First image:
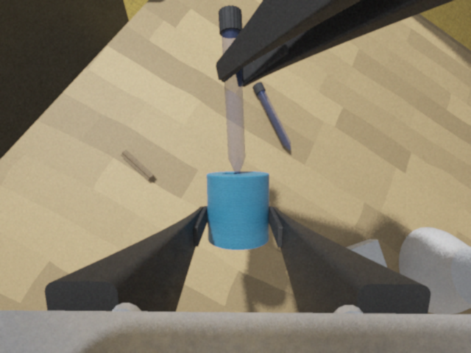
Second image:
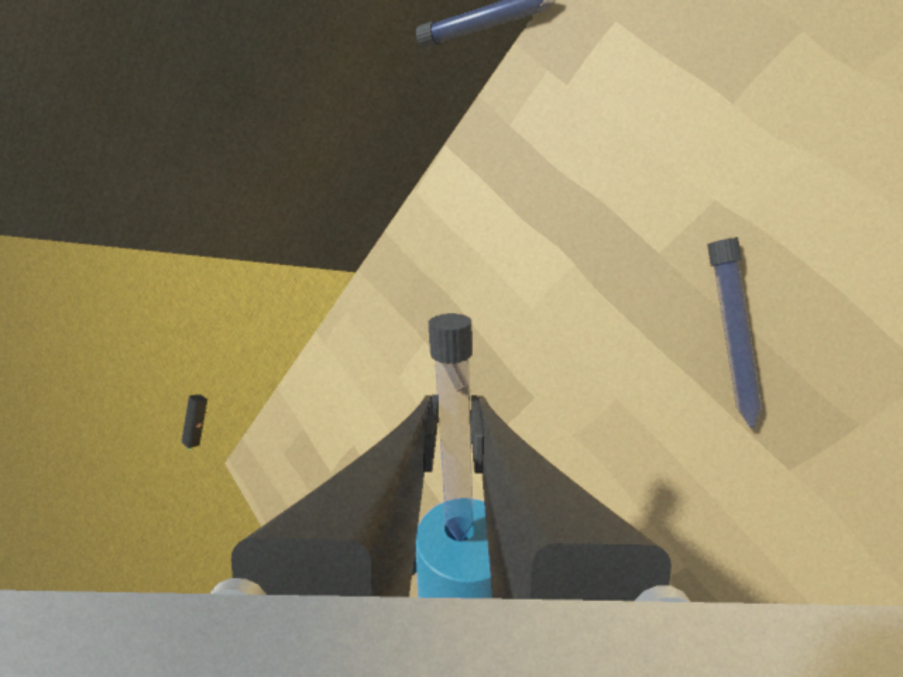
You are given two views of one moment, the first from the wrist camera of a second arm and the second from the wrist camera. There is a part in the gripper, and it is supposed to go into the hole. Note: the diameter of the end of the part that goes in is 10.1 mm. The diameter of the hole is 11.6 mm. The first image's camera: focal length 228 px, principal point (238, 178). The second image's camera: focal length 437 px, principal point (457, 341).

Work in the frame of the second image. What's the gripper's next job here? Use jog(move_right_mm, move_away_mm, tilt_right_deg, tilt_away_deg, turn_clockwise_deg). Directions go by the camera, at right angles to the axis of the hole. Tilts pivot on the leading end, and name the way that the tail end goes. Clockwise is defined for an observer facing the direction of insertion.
jog(-0.3, 4.8, 3, 0, 0)
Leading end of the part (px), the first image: (237, 173)
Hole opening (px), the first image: (231, 173)
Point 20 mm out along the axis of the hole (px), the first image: (231, 139)
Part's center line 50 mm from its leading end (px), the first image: (233, 84)
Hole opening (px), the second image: (459, 528)
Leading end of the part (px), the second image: (460, 538)
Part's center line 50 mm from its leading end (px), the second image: (454, 427)
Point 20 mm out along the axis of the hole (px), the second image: (460, 488)
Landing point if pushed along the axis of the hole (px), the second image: (460, 539)
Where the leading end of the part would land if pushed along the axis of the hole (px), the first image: (237, 173)
